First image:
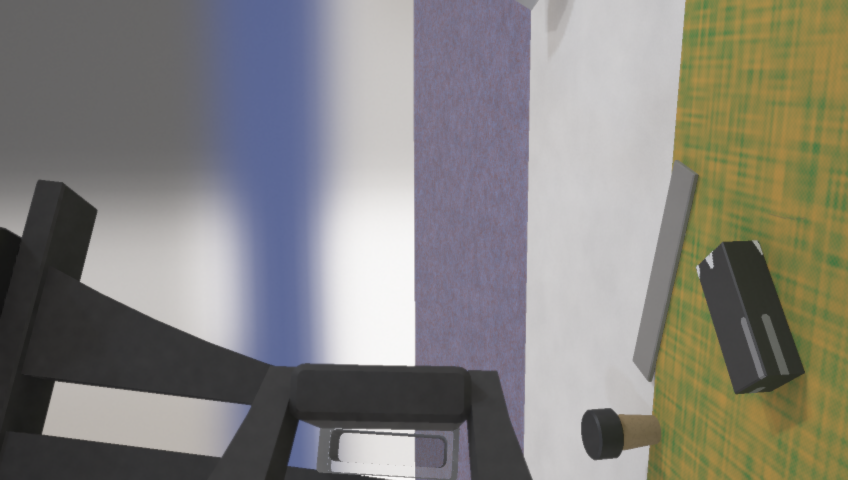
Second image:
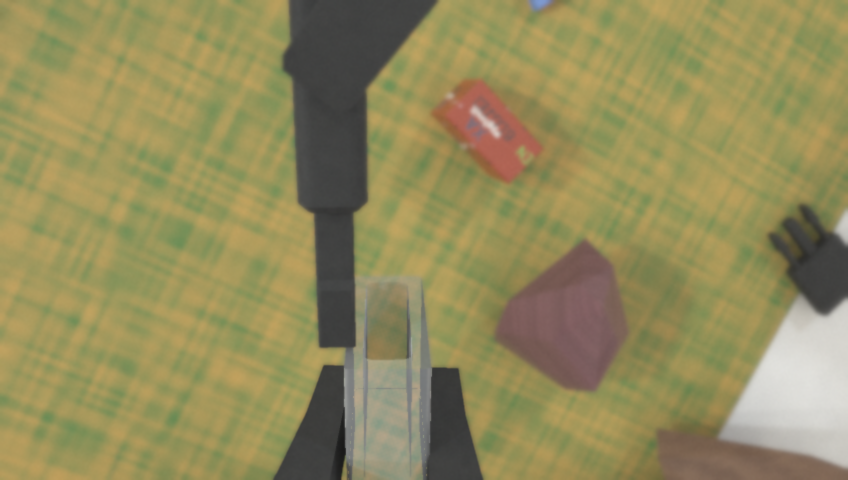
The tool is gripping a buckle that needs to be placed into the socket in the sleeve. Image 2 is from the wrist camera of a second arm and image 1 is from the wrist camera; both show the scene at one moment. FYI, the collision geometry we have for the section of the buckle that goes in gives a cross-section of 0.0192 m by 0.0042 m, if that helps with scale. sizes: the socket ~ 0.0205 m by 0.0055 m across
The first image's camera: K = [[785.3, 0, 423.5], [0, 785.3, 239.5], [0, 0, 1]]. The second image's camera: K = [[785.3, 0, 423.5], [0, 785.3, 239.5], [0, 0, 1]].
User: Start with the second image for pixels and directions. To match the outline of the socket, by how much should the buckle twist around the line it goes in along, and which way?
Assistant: Clockwise, 2°.
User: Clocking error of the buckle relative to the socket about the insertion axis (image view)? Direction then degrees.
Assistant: CCW 2 deg
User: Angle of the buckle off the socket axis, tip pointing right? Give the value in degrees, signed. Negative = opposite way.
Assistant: 0
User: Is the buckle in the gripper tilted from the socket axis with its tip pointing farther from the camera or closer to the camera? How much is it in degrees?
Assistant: 0°
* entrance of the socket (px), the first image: (388, 448)
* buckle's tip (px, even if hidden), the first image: (390, 413)
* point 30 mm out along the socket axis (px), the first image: (381, 443)
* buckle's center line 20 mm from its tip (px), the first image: (386, 404)
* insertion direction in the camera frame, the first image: [-0.01, 0.28, 0.96]
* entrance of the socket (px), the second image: (387, 317)
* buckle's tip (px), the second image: (338, 312)
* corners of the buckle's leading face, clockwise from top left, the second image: (323, 283), (355, 282), (356, 347), (318, 348)
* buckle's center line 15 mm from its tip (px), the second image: (335, 195)
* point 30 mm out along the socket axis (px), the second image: (387, 69)
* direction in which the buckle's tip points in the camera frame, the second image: [-0.02, 0.93, 0.37]
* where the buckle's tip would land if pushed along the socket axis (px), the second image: (338, 317)
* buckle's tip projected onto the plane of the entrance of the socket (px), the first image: (390, 413)
